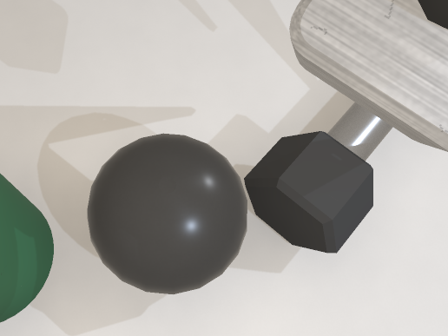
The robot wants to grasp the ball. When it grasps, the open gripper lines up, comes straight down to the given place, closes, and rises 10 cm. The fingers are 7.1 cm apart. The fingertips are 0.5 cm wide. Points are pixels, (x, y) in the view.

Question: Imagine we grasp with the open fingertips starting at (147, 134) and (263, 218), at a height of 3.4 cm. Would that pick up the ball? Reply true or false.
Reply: false
